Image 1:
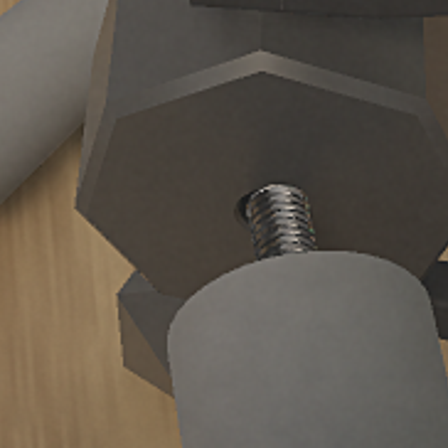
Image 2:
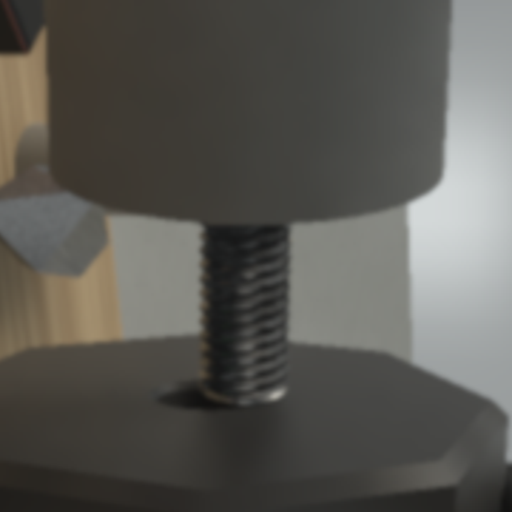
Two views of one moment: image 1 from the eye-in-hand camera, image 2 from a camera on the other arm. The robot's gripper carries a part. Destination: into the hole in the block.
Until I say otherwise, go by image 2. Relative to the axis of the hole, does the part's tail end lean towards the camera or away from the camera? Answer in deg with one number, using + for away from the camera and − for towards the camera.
-10
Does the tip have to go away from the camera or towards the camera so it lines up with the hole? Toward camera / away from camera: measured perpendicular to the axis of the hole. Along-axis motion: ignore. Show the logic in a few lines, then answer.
Image 2: tip at (243, 388), hole at (206, 394)
Image 1: tip at (276, 202), hole at (273, 213)
Let g be the gap along the axis, d the offset away from image 2's camera, and s the offset to the right in image 2
s ≈ 3.2 mm
In image 2 it looks 0.5 mm out along the axis: 0.96 g + 0.26 d = 0.5
In image 1 it looks 0.4 mm across the axis (right is positive): -1.0 d - 0.08 s = 0.4
Solving: g = 0.7 mm, d = -0.7 mm
=> away
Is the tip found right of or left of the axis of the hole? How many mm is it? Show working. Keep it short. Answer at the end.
Tip at (243, 388), hole at (206, 394)
Gap along the axis ≈ 0.8 mm
Pushed straight in, it lands at (243, 397)
Its miss has a component of 36.7 px right
Scale that way ≈ 11.32 px/mm
Offset = 36.7 / 11.32 = 3.2 mm
=> 3.2 mm right
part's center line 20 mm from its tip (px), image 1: (300, 331)
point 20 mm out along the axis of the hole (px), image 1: (269, 341)
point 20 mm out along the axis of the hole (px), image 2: (209, 168)
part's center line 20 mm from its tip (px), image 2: (246, 168)
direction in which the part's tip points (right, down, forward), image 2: [-0.01, 0.92, 0.39]
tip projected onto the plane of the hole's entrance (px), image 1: (276, 197)
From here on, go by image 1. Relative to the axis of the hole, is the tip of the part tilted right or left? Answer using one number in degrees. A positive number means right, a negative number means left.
-10
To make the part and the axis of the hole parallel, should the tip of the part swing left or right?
right
